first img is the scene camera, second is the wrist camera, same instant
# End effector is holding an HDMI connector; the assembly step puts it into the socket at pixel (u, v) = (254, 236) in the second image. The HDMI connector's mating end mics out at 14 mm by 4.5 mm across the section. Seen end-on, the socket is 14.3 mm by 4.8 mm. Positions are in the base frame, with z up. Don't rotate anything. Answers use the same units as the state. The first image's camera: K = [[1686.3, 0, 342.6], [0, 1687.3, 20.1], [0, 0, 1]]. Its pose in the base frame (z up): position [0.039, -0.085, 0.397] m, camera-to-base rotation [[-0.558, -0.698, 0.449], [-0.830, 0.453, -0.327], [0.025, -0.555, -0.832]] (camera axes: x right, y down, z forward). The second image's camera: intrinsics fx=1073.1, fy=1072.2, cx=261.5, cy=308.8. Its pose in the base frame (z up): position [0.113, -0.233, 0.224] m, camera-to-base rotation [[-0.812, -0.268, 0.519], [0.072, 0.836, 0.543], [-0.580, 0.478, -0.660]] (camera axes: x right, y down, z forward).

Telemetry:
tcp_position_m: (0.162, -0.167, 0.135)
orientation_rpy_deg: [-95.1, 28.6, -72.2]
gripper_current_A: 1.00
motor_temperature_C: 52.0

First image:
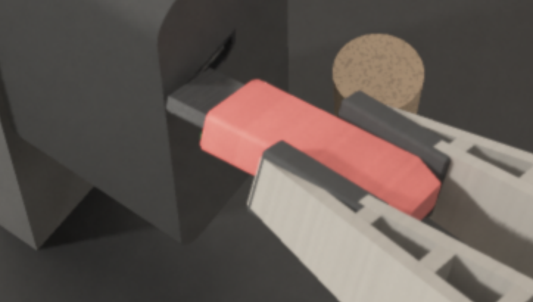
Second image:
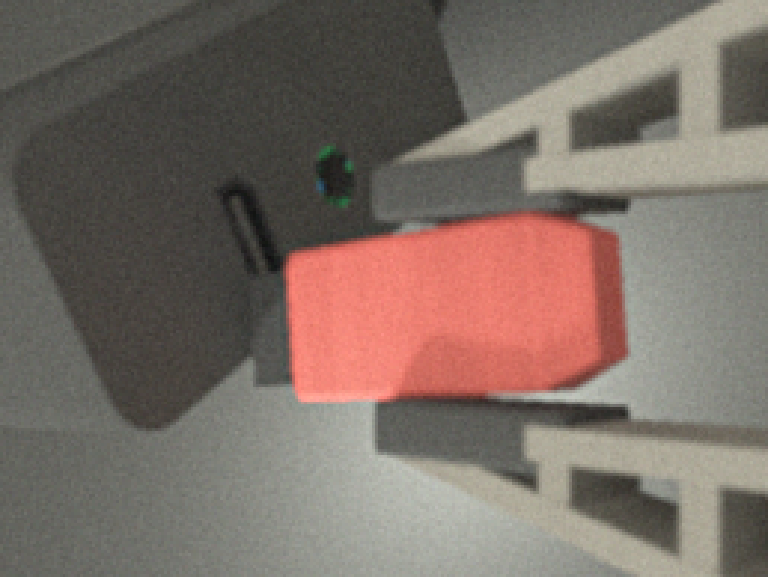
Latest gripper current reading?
1.00 A
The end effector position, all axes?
(0.162, -0.167, 0.135)
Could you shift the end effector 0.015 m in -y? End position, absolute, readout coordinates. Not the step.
(0.162, -0.182, 0.135)
